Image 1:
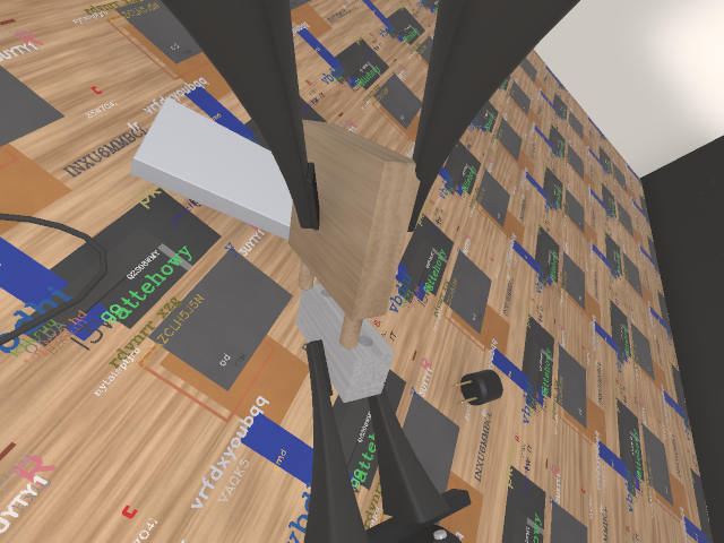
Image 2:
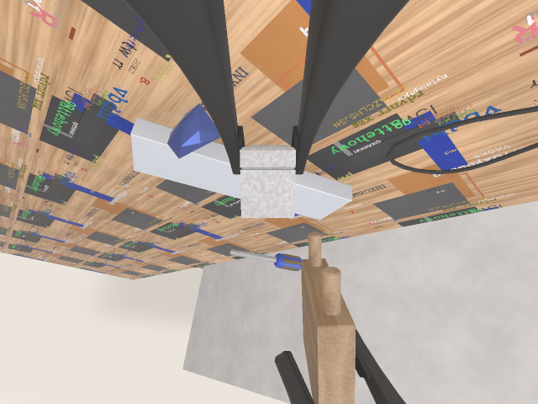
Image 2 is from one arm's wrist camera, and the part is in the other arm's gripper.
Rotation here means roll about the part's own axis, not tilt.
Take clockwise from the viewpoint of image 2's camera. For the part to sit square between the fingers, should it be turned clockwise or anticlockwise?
anticlockwise
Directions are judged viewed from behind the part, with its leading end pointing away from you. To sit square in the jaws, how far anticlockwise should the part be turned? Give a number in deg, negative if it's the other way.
-30.2
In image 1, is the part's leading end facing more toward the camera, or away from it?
away
